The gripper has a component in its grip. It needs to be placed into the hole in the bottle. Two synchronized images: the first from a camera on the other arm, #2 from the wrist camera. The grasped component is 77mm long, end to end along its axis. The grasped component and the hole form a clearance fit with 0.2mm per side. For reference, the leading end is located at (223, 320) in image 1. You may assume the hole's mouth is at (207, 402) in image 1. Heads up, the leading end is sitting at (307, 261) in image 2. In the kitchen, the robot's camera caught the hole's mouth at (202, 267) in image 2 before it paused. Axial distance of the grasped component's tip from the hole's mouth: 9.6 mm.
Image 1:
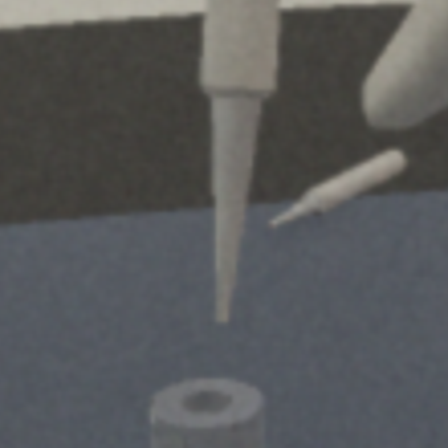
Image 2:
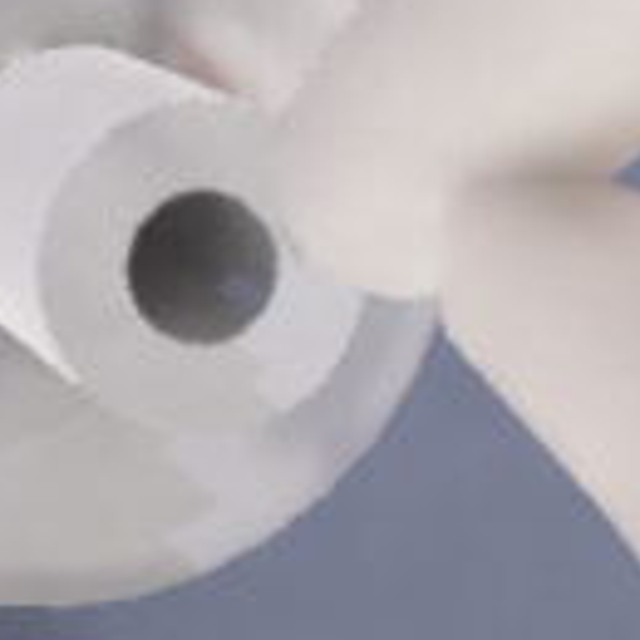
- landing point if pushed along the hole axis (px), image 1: (226, 402)

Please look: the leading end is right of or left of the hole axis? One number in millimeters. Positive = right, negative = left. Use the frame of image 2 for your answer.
1.6

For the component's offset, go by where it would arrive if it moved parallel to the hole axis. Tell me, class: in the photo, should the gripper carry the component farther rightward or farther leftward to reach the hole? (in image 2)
It should carry it farther leftward.

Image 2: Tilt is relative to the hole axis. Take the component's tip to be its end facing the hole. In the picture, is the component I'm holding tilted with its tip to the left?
No

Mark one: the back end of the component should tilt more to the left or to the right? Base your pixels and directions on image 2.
right
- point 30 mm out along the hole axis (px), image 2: (416, 393)
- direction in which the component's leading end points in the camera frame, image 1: [-0.06, 0.99, 0.15]
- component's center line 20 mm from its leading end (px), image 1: (235, 130)
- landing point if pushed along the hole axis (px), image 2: (245, 228)
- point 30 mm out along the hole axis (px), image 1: (194, 132)

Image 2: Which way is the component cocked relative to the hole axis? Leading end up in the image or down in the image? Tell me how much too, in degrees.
14° down

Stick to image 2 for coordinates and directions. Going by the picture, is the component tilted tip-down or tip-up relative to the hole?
tip-down

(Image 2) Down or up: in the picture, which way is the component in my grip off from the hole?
up

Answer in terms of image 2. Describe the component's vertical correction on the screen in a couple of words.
Move it down

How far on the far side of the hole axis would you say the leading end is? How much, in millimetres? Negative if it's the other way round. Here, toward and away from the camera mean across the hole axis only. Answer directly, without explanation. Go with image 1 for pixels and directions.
-0.3
